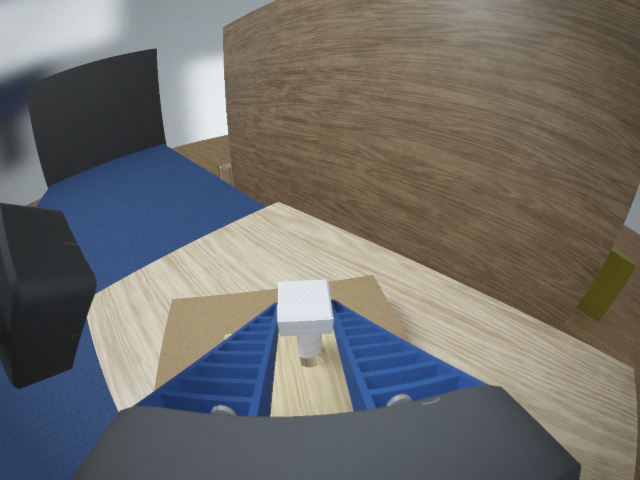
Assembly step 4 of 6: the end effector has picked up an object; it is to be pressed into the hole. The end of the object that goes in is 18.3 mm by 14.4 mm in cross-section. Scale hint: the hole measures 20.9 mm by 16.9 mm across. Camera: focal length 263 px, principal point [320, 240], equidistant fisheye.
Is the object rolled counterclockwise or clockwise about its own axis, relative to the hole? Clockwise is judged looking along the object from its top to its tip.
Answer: Clockwise
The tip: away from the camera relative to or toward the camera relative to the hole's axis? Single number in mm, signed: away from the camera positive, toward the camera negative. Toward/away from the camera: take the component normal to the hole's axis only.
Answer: -1
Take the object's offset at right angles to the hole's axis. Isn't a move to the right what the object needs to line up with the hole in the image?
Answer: Yes
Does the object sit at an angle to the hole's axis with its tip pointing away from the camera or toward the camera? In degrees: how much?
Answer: Away, 3 degrees
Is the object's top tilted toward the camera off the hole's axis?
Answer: Yes
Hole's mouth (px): [309, 353]
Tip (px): [306, 345]
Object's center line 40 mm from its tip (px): [304, 305]
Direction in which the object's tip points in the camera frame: [-0.01, 0.80, 0.60]
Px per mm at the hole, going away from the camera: 1.3
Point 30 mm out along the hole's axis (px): [308, 326]
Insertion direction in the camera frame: [-0.02, 0.83, 0.56]
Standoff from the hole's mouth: 12 mm
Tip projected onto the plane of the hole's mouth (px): [307, 355]
